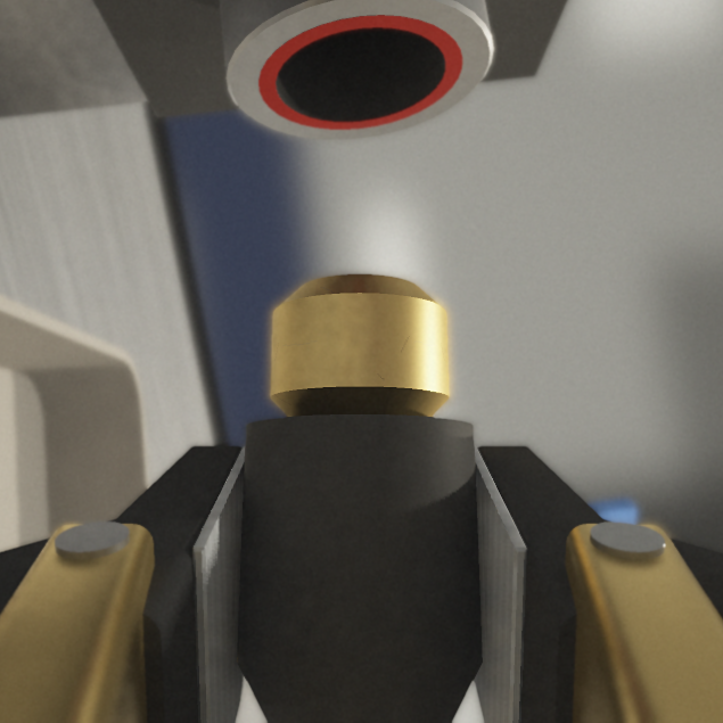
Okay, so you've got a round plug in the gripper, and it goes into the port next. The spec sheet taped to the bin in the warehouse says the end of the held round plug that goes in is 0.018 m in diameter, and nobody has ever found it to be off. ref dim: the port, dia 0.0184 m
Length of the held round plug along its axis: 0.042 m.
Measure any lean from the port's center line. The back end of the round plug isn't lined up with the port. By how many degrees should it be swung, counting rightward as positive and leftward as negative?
+7°

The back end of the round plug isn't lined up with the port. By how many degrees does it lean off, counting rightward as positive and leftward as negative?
-7°

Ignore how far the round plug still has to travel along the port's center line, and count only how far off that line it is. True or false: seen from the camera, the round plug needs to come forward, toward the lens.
True

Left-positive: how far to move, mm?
-3.0 mm

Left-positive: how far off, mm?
3.0 mm
